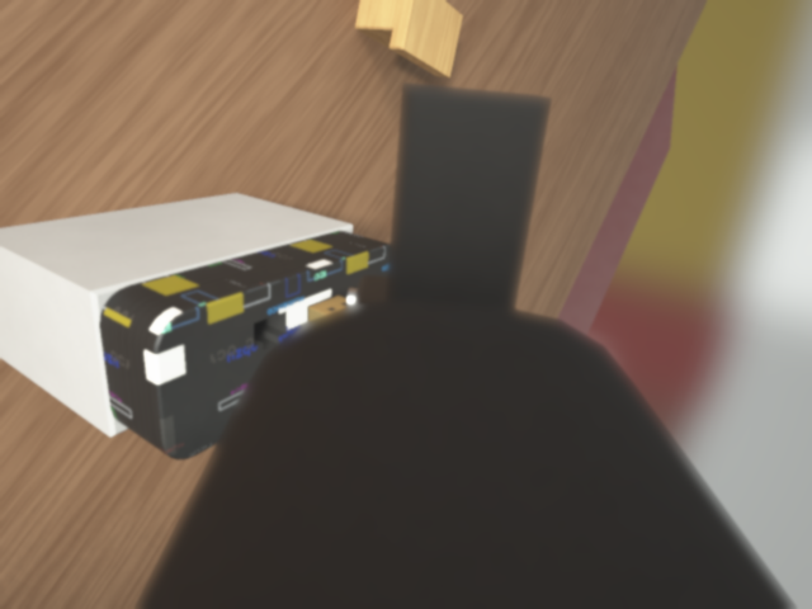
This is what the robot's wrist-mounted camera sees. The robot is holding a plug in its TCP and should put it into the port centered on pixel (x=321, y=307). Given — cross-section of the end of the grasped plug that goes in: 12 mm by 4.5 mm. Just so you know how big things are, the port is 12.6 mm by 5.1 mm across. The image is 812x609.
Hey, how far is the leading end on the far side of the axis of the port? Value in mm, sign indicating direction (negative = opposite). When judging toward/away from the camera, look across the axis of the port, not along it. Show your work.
Leading end at (323, 308), port at (321, 307)
Gap along the axis ≈ 11.2 mm
Pushed straight in, it lands at (294, 297)
Its miss has a component of 29.0 px towards the camera
Scale that way ≈ 2.16 px/mm
Offset = 29.0 / 2.16 = 13.4 mm
Answer: -13.4
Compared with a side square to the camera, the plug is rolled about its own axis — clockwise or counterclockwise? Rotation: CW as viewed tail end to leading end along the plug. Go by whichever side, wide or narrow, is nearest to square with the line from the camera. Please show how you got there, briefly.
Across its leading end, its midline runs from (323, 315) to (323, 300)
Square to the camera, that would run from (320, 315) to (326, 300)
So it's rolled about 31° counterclockwise
Answer: Counterclockwise
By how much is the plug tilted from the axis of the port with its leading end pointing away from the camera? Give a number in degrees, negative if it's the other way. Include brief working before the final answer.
If it were straight, the plug would be seen about 52° from end-on
It's seen about 50° from end-on
Its tail end leans 52 - 50 = 2° towards the camera, so its leading end points away from the camera
Answer: +2
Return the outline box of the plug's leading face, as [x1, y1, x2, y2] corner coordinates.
[307, 295, 338, 321]
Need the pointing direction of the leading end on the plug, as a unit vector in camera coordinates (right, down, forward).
[-0.80, -0.27, 0.54]
